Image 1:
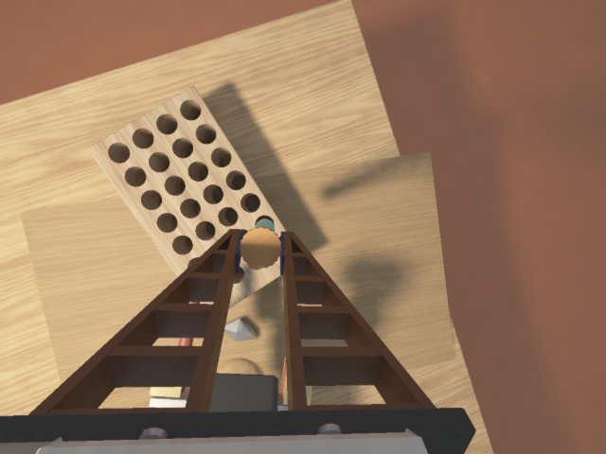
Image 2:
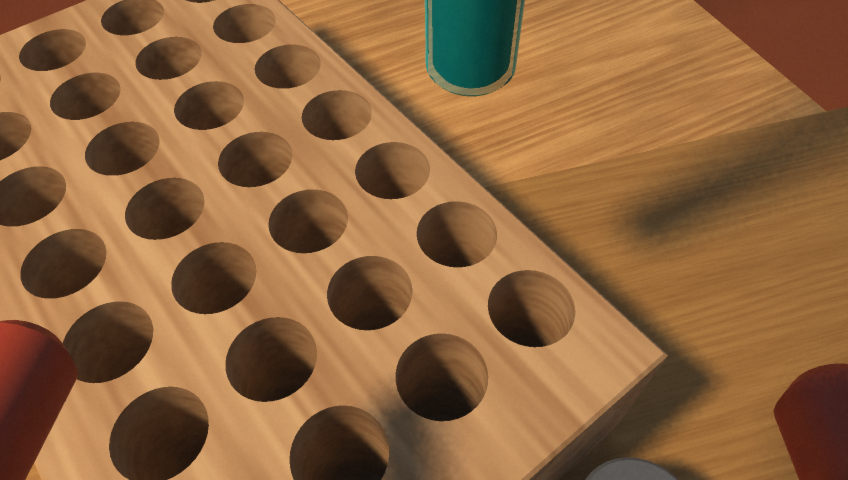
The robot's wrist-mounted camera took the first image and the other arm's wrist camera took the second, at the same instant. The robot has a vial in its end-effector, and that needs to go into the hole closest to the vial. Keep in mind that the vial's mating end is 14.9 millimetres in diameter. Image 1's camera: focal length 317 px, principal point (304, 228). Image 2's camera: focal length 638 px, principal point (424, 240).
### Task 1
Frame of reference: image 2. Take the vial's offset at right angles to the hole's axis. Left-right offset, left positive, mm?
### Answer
-0.8 mm
